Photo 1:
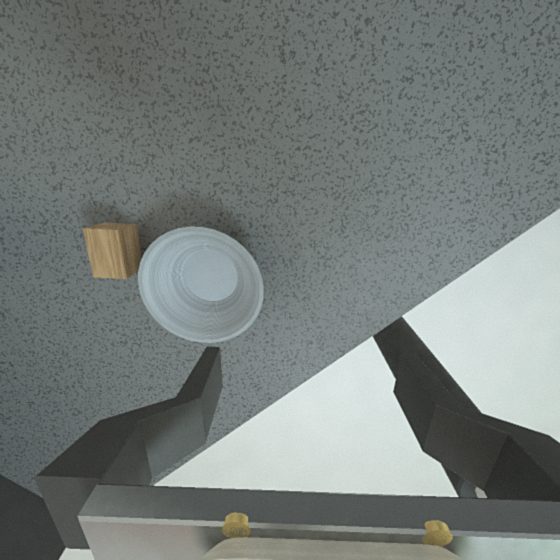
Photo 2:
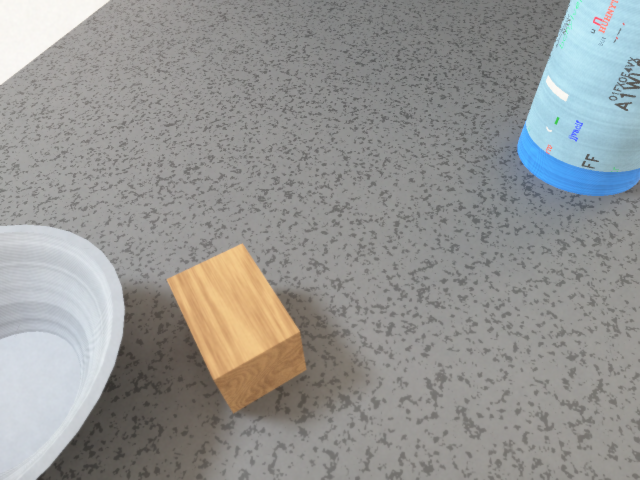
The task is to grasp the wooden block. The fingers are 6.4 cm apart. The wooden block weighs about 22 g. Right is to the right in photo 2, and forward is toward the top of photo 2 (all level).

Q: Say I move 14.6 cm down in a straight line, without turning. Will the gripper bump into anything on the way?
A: Yes.
